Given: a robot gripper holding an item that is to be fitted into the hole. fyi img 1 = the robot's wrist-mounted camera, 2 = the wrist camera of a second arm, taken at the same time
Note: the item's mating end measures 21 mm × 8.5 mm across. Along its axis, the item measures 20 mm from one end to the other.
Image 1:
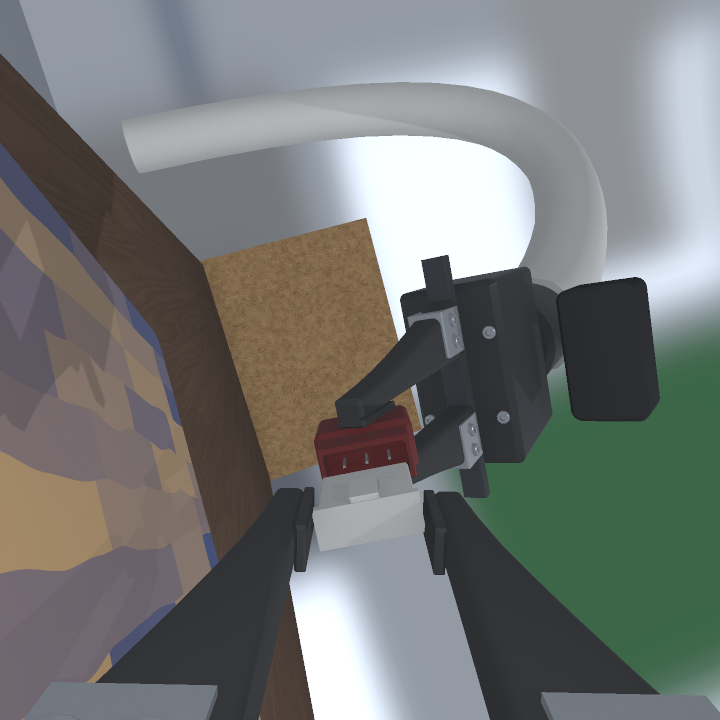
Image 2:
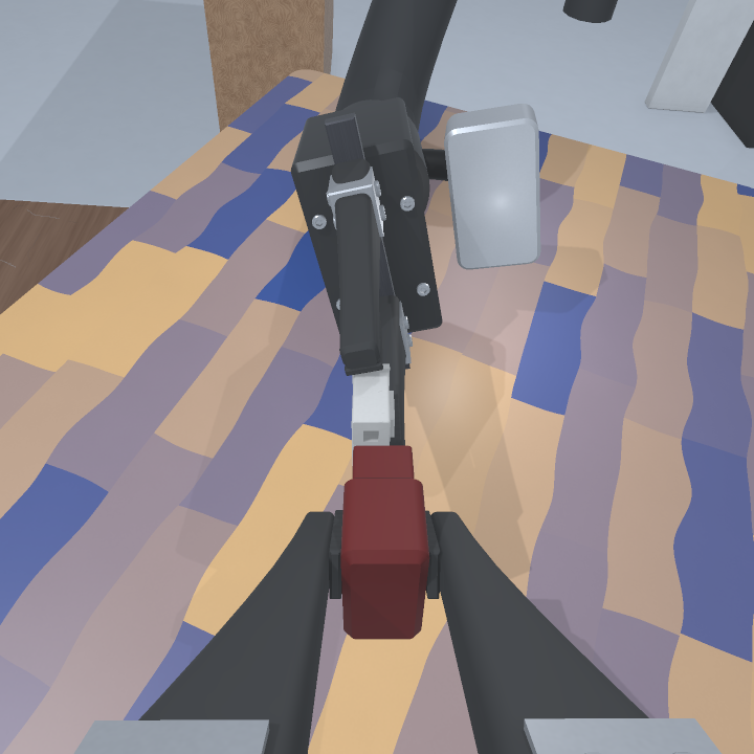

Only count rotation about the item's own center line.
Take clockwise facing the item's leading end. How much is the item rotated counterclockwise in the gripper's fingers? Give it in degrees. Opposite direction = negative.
-13
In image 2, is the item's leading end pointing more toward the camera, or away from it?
Toward
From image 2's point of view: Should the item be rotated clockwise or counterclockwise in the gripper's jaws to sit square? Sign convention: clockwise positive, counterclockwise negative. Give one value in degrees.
-13
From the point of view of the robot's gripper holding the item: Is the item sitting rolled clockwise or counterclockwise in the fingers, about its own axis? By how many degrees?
Counterclockwise, 13°
